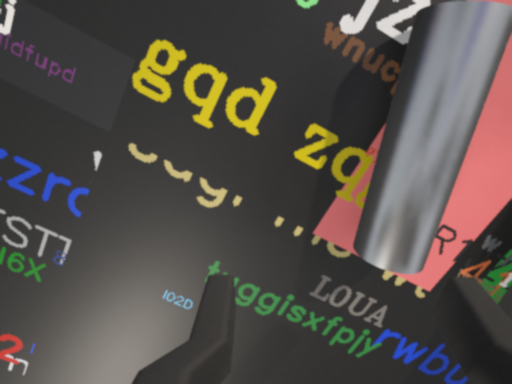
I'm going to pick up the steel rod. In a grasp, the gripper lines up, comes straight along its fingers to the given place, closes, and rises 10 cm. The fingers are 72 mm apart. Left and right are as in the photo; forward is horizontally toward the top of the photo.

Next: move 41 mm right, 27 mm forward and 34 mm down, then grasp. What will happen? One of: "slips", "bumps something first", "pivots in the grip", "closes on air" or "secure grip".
secure grip
